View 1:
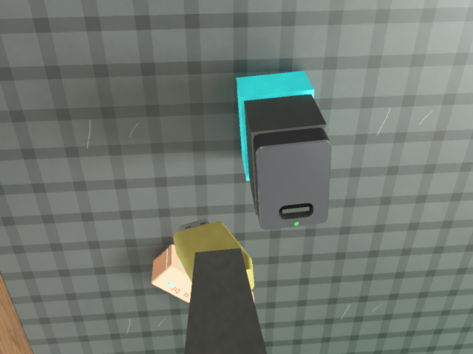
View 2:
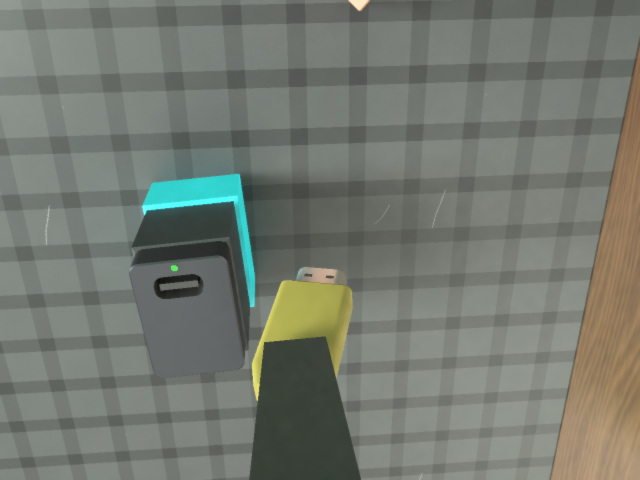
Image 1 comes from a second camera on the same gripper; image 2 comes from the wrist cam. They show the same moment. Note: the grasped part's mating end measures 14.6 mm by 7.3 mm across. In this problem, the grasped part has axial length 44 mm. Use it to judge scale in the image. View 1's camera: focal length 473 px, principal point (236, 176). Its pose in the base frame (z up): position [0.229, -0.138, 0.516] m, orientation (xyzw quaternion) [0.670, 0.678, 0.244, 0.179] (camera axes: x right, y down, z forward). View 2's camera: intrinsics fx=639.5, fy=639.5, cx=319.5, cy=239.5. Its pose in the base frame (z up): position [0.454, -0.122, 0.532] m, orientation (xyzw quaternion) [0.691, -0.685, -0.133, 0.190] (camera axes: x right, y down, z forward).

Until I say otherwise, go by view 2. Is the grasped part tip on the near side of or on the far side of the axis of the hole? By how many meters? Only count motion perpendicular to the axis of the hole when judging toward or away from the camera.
near side, 0.008 m
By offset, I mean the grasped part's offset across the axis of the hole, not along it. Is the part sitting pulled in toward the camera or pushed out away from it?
Pulled in toward the camera, 8 mm.
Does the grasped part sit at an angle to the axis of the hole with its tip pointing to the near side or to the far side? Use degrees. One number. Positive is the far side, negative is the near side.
-15
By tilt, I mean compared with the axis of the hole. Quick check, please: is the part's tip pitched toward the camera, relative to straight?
Yes
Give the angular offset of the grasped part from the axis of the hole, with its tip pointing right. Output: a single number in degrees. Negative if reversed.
+15
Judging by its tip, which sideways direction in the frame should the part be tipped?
Left
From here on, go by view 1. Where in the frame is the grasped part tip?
(194, 229)
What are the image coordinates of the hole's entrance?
(296, 211)
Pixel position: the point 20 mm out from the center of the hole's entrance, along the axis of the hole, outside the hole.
(305, 243)
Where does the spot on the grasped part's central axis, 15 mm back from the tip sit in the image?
(204, 245)
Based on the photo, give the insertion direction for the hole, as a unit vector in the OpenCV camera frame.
[-0.09, -0.57, 0.82]
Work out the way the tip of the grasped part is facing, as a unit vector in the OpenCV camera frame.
[-0.35, -0.33, 0.88]
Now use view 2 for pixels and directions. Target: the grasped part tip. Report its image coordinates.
(322, 276)
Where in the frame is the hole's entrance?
(178, 286)
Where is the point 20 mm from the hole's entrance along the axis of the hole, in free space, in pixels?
(169, 323)
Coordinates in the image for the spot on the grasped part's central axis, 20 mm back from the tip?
(308, 325)
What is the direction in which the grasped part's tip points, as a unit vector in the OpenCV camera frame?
[0.20, -0.63, 0.75]
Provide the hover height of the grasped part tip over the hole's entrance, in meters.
0.004 m
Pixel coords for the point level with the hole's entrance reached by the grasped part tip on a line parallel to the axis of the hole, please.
(321, 270)
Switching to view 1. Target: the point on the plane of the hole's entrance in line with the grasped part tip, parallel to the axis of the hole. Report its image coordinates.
(194, 223)
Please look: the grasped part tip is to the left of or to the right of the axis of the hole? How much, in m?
left, 0.044 m
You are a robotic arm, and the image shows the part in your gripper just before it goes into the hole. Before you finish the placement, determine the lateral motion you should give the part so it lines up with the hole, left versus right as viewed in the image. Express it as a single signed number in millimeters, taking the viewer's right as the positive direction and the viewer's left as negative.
+44 mm
